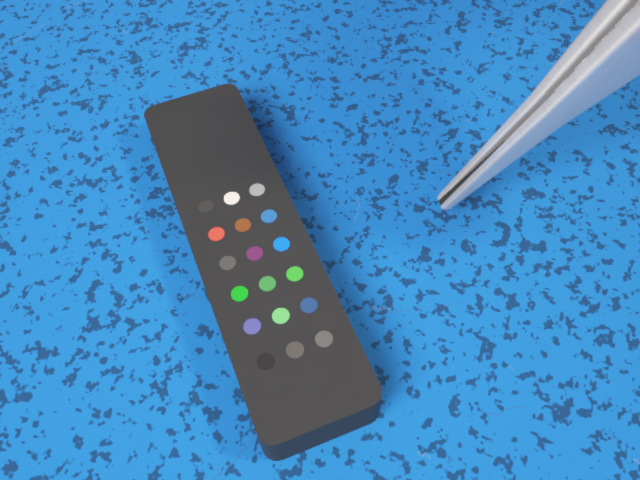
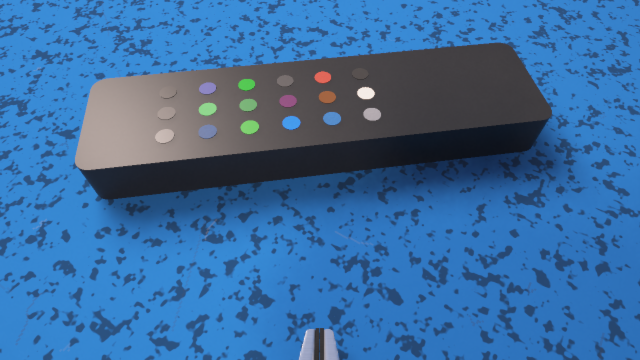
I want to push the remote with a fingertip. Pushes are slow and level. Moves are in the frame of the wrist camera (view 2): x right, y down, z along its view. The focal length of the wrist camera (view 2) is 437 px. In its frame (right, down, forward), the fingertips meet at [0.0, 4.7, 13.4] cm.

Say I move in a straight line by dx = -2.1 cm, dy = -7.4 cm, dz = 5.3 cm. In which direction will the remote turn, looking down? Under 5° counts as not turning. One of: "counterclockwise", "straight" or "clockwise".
clockwise
